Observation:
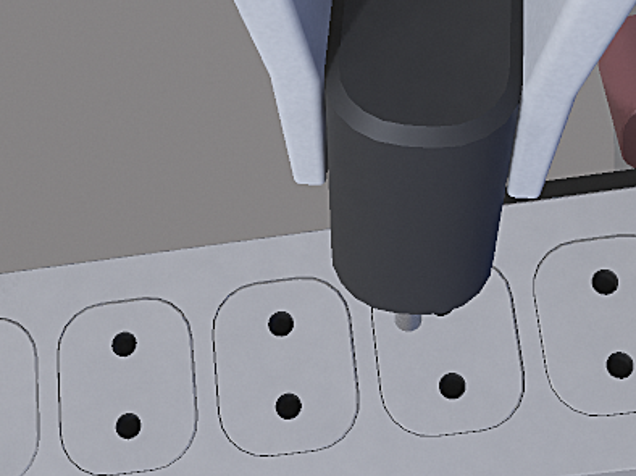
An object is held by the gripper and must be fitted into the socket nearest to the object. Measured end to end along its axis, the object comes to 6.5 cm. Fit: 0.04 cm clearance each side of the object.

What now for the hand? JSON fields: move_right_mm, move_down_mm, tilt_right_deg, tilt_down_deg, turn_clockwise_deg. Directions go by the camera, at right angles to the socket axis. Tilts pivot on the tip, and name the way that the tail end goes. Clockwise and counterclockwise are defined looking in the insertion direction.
{"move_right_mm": 2.3, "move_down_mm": -5.2, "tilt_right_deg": -6, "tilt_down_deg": 14, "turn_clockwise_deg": -10}
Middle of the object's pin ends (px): (411, 269)
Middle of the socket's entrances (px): (446, 344)
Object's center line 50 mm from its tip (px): (422, 89)
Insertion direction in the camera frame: [0.14, 0.33, 0.93]
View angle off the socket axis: 12 degrees
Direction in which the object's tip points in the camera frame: [0.03, 0.55, 0.84]
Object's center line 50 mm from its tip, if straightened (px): (384, 169)
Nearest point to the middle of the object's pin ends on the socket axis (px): (424, 238)
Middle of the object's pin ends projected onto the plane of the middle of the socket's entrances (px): (437, 367)
